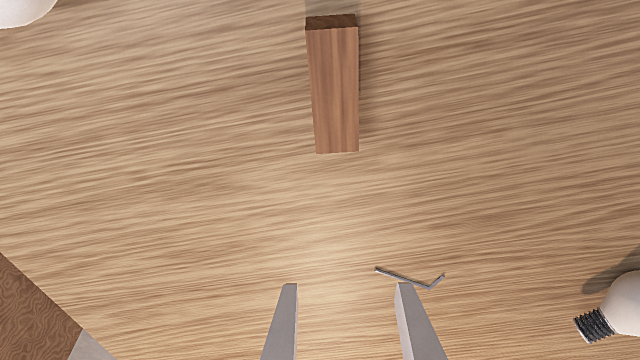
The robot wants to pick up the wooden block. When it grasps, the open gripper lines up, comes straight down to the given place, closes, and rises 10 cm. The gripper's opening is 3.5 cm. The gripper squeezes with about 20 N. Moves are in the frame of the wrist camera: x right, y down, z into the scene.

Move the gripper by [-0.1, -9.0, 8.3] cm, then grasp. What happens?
It's held firmly, and lifts cleanly.

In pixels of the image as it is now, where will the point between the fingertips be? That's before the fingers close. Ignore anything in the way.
[334, 91]
